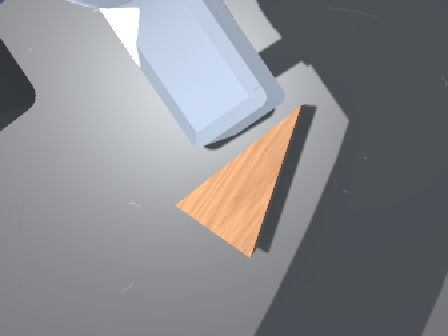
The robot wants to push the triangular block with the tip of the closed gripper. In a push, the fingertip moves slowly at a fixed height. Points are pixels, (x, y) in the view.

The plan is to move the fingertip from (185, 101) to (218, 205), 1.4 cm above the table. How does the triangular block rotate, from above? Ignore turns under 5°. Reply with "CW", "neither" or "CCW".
CCW
